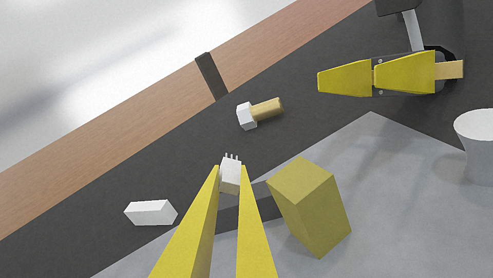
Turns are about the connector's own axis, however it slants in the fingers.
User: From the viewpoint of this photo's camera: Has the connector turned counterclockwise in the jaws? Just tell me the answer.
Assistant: No
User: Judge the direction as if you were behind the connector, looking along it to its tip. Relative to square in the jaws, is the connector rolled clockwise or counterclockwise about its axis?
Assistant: Clockwise
